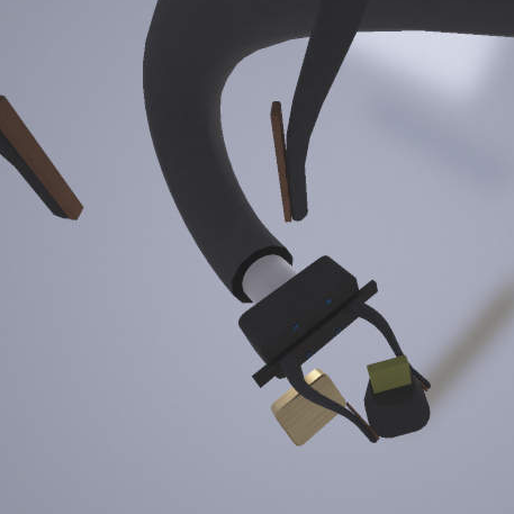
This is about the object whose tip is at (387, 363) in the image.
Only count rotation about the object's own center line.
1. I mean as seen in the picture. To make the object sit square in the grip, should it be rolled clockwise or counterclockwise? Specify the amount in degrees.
29.4° counterclockwise
